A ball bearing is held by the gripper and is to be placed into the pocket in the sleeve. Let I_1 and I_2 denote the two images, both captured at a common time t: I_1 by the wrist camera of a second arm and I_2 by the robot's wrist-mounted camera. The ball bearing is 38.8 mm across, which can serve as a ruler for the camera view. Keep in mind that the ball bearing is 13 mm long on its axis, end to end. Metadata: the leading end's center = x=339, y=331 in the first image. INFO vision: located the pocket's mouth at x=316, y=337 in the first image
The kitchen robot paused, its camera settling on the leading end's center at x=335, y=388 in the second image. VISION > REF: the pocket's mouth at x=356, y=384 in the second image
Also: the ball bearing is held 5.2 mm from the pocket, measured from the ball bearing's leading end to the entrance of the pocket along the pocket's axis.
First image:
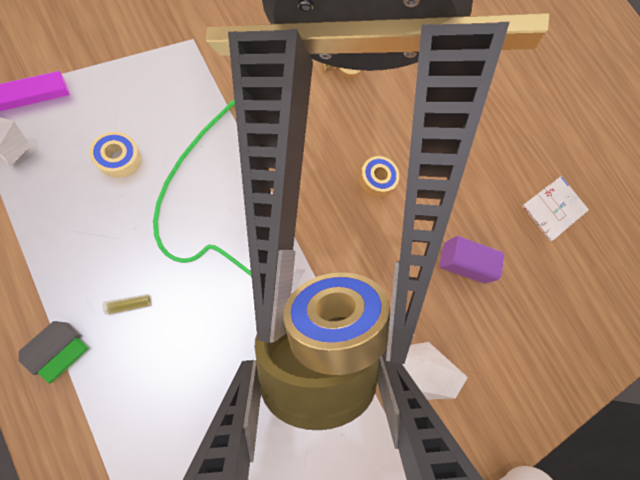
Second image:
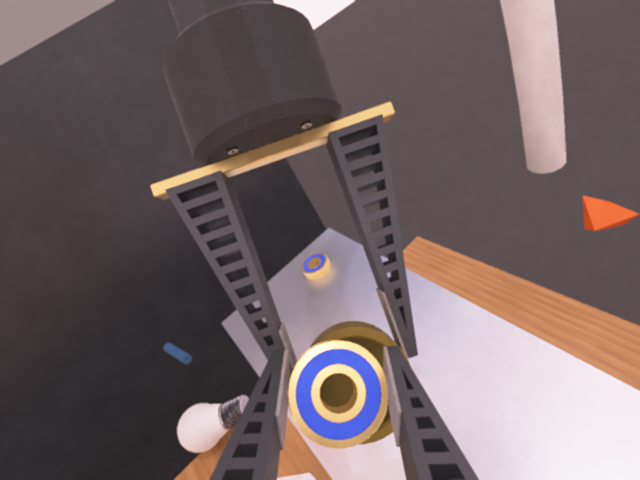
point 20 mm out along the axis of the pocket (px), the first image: x=315, y=295
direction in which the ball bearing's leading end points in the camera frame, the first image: [0.13, 0.82, 0.56]
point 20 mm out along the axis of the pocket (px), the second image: x=360, y=399
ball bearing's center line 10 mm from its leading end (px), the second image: x=337, y=391
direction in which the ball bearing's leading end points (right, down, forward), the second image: [-0.04, 0.24, 0.97]
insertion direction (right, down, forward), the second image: [0.03, 0.10, 0.99]
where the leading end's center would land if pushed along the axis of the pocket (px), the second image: x=335, y=384
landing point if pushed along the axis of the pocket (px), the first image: x=339, y=341

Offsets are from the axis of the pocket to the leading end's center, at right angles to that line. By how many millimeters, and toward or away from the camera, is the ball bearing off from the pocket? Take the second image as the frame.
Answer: 1 mm toward the camera.

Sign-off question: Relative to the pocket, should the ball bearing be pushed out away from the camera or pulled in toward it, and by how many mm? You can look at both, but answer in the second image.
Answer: Out away from the camera, 1 mm

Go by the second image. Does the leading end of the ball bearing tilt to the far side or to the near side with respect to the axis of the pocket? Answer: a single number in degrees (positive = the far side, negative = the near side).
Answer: 7.5

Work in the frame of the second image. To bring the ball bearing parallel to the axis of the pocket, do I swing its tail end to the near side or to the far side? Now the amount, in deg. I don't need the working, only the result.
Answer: 7.5° to the far side

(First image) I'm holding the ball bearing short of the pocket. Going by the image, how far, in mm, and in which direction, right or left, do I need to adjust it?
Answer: 9 mm, left

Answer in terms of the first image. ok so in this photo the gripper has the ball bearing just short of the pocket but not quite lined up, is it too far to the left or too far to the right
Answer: too far to the right
